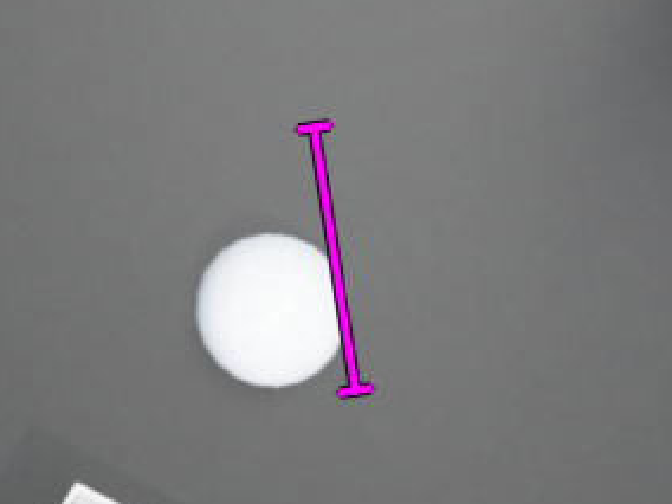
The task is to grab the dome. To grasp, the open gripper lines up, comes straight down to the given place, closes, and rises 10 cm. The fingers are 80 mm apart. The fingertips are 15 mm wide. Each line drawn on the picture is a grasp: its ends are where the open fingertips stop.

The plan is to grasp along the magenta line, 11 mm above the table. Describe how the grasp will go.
It slips out as the fingers close.
